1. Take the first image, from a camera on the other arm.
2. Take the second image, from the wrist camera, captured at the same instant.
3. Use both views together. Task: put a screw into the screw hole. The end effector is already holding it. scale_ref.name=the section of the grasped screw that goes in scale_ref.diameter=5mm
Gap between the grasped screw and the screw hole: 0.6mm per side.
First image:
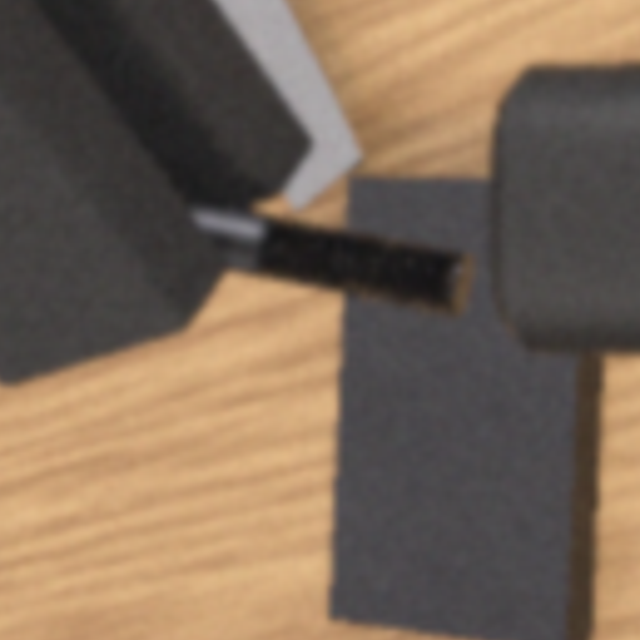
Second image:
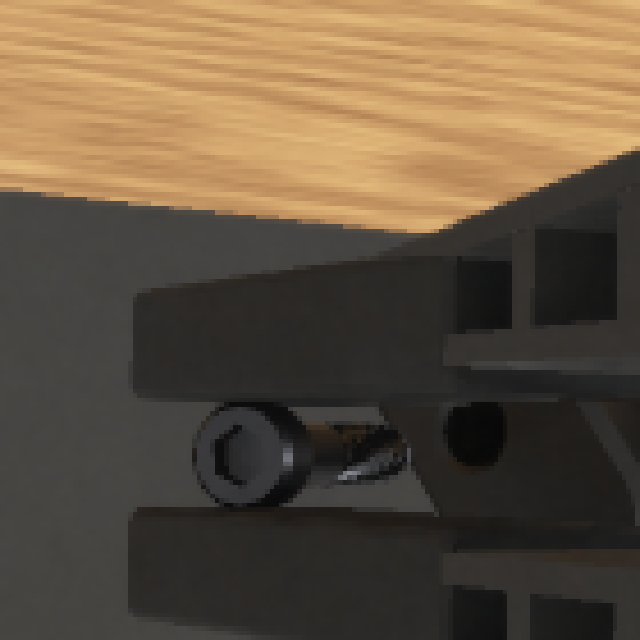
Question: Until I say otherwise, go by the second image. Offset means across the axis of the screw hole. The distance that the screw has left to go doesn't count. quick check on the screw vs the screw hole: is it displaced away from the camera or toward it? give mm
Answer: away from the camera, 3.1 mm

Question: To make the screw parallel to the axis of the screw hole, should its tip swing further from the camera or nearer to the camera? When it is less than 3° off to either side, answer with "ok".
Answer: nearer

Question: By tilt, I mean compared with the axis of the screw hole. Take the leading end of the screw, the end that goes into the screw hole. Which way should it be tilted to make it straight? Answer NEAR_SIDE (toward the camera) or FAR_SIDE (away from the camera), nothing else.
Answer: NEAR_SIDE
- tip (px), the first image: (464, 286)
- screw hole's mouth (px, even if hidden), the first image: (582, 234)
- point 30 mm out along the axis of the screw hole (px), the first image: (194, 233)
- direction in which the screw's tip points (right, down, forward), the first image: [0.98, 0.19, -0.07]
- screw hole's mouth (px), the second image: (470, 431)
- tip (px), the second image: (383, 453)
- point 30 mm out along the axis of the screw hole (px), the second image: (254, 422)
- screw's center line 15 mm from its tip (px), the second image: (314, 454)
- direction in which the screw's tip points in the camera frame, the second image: [0.41, 0.01, 0.91]
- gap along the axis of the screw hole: 8.9 mm
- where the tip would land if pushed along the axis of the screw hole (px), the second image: (440, 454)
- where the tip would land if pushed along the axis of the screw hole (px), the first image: (582, 286)

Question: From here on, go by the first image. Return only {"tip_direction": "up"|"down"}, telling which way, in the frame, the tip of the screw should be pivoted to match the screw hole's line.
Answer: {"tip_direction": "up"}

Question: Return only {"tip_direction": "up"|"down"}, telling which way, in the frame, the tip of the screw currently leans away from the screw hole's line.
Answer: {"tip_direction": "down"}

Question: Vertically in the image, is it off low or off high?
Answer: Low
